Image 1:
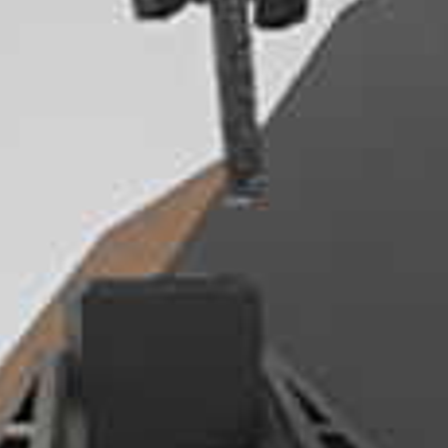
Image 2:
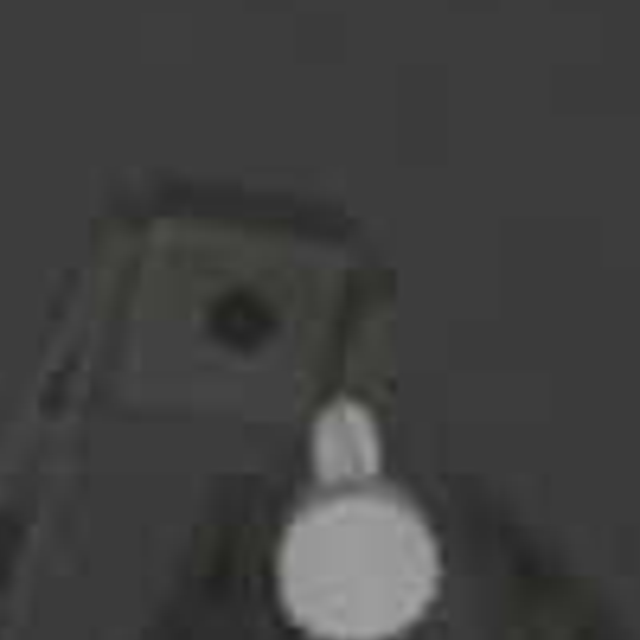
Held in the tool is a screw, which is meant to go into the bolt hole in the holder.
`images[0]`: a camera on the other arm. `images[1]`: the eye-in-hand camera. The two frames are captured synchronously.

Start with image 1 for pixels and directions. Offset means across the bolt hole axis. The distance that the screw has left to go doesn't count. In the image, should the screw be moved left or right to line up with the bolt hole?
Left
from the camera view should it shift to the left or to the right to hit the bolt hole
to the left
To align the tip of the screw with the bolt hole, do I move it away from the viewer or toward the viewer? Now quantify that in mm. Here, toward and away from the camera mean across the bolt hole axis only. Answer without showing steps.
Away, 3.7 mm
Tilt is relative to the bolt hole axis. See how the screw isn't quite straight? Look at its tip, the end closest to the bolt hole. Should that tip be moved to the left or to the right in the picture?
Left
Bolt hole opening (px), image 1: (150, 276)
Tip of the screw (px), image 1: (245, 203)
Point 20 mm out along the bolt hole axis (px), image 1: (145, 136)
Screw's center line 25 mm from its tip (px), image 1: (231, 26)
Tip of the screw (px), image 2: (343, 428)
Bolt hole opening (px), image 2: (241, 321)
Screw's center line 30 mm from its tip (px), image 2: (355, 549)
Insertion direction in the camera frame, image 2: [0.02, -0.45, 0.90]
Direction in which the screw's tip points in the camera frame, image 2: [0.05, -0.45, 0.89]
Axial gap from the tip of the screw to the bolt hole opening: 9.7 mm
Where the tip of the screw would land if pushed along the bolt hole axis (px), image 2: (337, 397)
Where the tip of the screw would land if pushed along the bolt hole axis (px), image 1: (247, 274)
